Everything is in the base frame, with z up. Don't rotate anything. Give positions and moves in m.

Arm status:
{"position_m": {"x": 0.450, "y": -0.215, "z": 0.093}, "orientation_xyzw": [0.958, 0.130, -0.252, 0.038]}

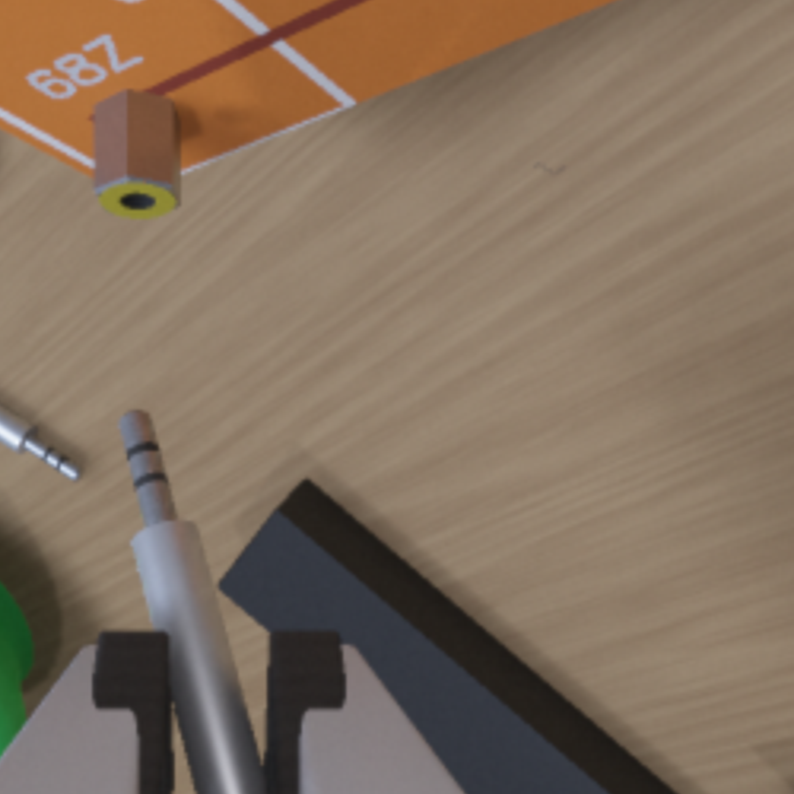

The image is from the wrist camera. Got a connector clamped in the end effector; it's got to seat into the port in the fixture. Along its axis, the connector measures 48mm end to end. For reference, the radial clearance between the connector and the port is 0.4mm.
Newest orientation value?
[0.958, 0.130, -0.252, 0.038]
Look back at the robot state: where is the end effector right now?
{"x": 0.450, "y": -0.215, "z": 0.093}
